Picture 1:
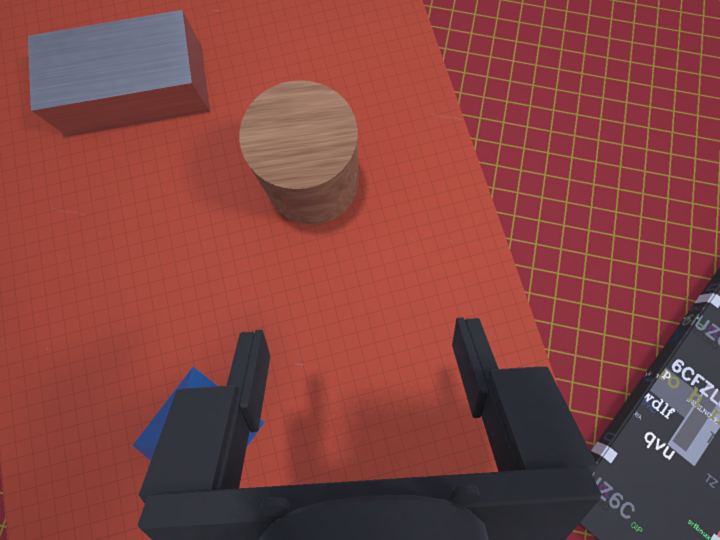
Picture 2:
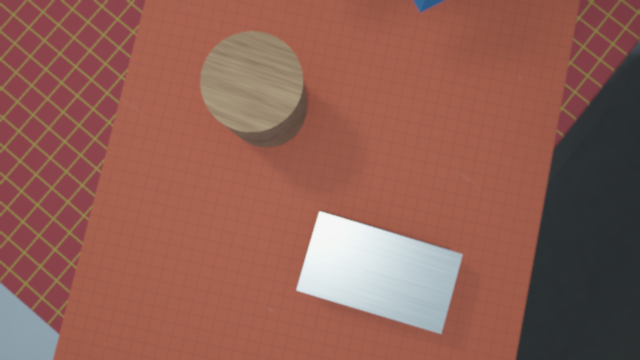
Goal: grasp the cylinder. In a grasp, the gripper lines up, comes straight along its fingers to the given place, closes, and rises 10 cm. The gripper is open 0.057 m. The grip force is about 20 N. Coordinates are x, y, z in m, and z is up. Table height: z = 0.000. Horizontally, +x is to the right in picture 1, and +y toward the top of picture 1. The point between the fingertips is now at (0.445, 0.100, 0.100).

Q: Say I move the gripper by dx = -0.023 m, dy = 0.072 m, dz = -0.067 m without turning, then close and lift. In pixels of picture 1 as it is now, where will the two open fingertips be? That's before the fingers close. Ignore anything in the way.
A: (259, 197) and (372, 191)

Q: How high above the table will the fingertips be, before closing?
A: 0.033 m

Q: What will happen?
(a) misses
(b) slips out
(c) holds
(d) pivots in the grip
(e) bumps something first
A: b

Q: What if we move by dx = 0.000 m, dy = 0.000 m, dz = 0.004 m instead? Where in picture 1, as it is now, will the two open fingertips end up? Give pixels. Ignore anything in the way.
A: (264, 342) and (456, 330)

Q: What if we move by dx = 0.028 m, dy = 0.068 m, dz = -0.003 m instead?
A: (358, 141) and (523, 132)
